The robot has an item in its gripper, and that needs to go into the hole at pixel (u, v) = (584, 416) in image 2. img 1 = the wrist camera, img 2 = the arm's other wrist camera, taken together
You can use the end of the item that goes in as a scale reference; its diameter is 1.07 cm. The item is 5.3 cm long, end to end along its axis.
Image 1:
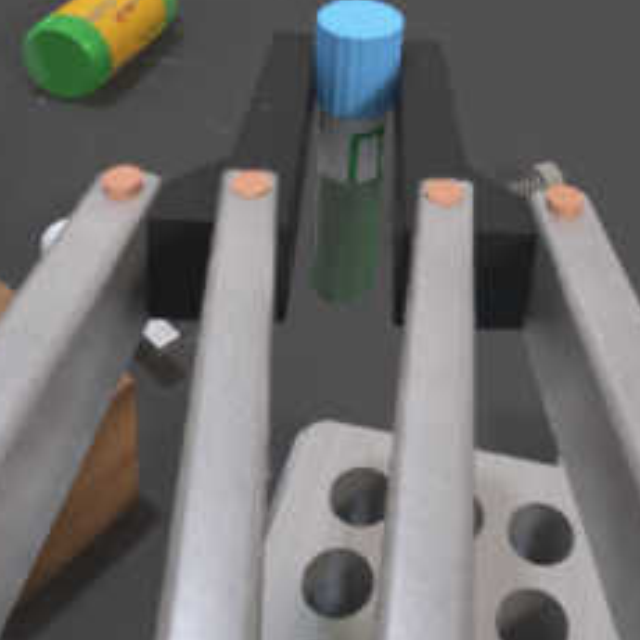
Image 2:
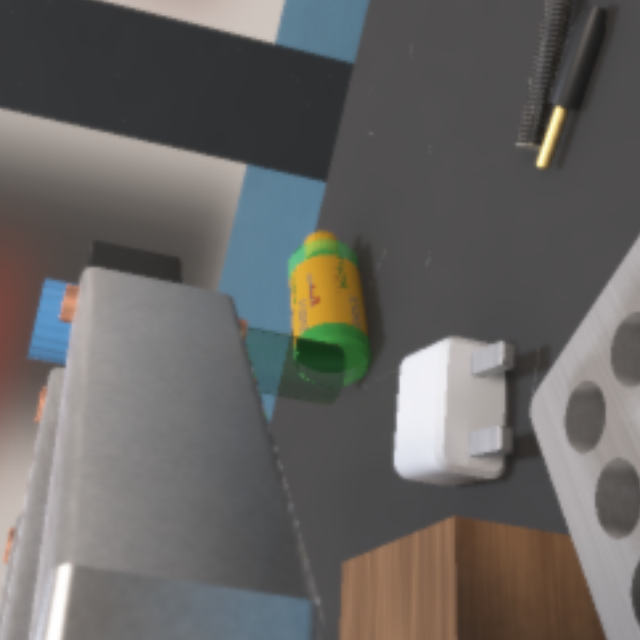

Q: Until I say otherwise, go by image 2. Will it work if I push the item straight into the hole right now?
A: No. Shift the item 1 mm toward the top of the picture and 10 mm to the near side. Then push it straight in.
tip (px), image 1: [341, 285]
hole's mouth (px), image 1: [362, 496]
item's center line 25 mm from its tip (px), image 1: [350, 167]
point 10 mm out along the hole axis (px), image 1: [365, 457]
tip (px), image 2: [335, 375]
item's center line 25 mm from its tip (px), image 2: [198, 348]
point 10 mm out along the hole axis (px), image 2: [532, 406]
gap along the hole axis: 42 mm
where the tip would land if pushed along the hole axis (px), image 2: [552, 417]
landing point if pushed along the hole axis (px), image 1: [330, 456]
